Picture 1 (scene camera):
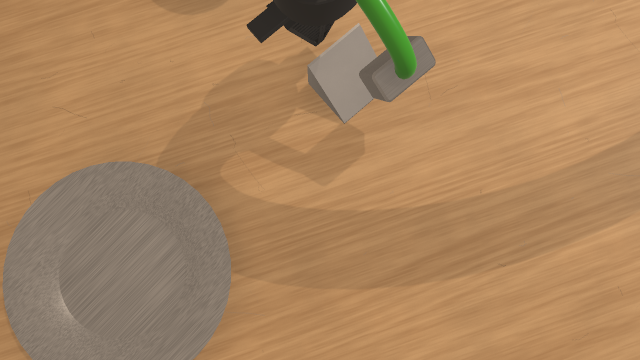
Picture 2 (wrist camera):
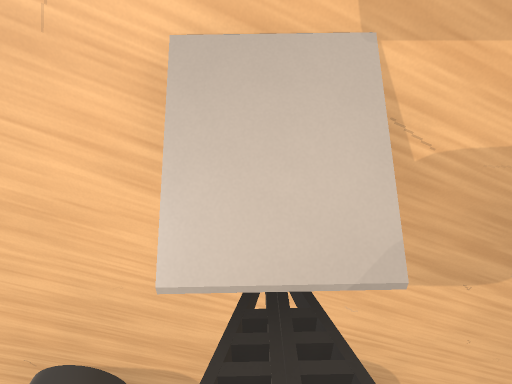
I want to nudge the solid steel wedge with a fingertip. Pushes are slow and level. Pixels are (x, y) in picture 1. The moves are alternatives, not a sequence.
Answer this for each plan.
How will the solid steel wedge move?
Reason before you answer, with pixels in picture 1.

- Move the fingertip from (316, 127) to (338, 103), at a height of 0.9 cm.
Center of mass: (345, 72)
Looking along the push, its line passes 1.3 cm right of the center of mass.
Pushing on the right turns it counterclockwise.
Answer: It slides, and turns counterclockwise by about 10° (seen from above).

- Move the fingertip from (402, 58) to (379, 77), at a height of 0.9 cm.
Center of mass: (345, 72)
Looking along the push, its line passes 2.1 cm left of the center of mass.
Pushing on the left turns it clockwise.
Answer: It slides, and turns clockwise by about 10° (seen from above).

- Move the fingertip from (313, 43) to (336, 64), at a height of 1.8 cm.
Center of mass: (345, 72)
Looking along the push, its line passes 0.1 cm right of the center of mass.
That leaves almost no lever to turn it.
Answer: It slides along with almost no turn.

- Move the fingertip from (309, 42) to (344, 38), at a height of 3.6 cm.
Center of mass: (345, 72)
Looking along the push, its line passes 2.0 cm left of the center of mass.
Pushing on the left turns it clockwise.
Answer: It slides, and turns clockwise by about 10° (seen from above).

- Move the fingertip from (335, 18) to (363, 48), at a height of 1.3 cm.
Center of mass: (345, 72)
Looking along the push, its line passes 2.6 cm left of the center of mass.
Pushing on the left turns it clockwise.
Answer: It slides, and turns clockwise by about 20° (seen from above).

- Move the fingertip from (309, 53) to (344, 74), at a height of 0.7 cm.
Center of mass: (345, 72)
Looking along the push, its line passes 0.1 cm left of the center of mass.
That leaves almost no lever to turn it.
Answer: It slides along with almost no turn.

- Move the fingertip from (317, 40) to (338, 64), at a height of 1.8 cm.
Center of mass: (345, 72)
The line of the push goes through the center of mass.
That leaves almost no lever to turn it.
Answer: It slides along with almost no turn.

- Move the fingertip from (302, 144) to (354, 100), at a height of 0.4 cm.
Center of mass: (345, 72)
Looking along the push, its line passes 2.1 cm right of the center of mass.
Pushing on the right turns it counterclockwise.
Answer: It slides, and turns counterclockwise by about 30° (seen from above).
